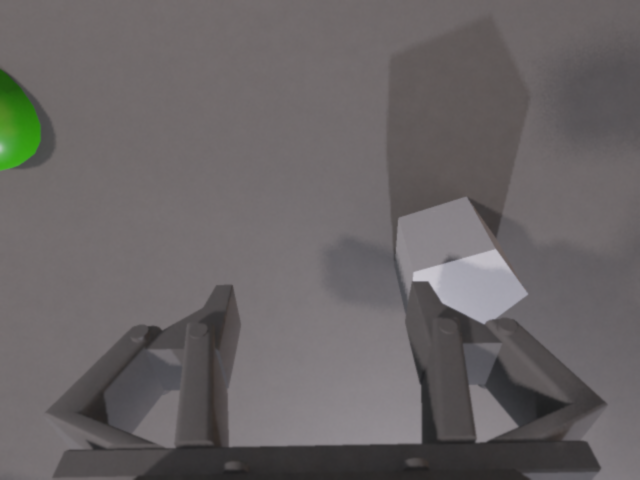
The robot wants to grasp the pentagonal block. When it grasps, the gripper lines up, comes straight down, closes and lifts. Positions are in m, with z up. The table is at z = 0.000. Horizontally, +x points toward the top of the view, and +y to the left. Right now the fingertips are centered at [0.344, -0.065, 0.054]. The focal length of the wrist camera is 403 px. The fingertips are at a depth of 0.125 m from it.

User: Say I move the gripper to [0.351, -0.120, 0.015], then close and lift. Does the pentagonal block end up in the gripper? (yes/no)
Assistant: no

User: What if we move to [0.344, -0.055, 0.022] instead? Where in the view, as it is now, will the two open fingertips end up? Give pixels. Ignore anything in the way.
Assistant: [222, 242] and [364, 239]

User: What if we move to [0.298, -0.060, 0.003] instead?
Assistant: [254, 292] and [364, 290]

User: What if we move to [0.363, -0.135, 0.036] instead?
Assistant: [458, 221] and [624, 218]

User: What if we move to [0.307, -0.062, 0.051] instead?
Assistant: [242, 366] and [384, 363]

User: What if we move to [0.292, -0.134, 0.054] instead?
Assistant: [430, 395] and [565, 393]

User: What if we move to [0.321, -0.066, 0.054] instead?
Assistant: [247, 352] and [400, 349]

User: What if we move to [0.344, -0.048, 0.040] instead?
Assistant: [192, 274] and [349, 271]
